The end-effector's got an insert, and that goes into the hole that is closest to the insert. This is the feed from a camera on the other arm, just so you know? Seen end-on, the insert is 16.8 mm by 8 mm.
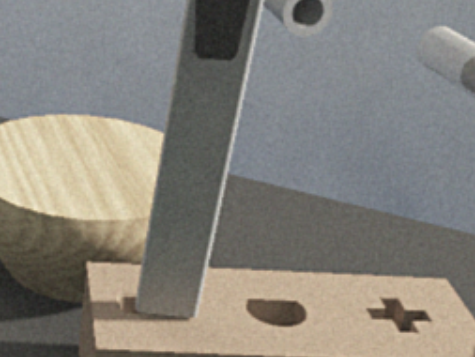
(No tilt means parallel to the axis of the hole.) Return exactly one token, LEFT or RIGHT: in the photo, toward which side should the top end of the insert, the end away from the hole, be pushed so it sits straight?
LEFT
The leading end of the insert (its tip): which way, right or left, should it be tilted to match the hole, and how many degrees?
Right, 2.2°
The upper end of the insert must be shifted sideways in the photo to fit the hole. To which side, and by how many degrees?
Left, 2.2°
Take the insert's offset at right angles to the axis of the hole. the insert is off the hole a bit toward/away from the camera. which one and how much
toward, 2.9 mm
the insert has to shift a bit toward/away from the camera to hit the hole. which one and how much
away, 2.9 mm
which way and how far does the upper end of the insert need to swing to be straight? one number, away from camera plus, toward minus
+5.6°
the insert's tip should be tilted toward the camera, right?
yes
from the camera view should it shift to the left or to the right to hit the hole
to the left
